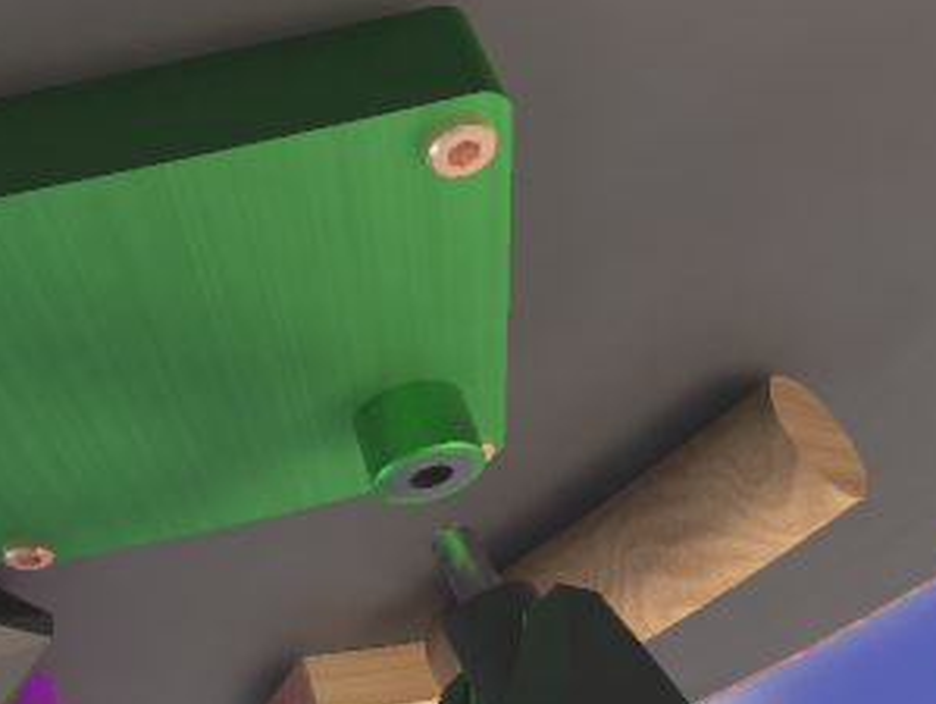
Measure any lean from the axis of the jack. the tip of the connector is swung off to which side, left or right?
left
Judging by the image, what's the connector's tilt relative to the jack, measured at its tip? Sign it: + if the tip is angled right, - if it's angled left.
-7°
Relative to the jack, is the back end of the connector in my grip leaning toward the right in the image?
Yes
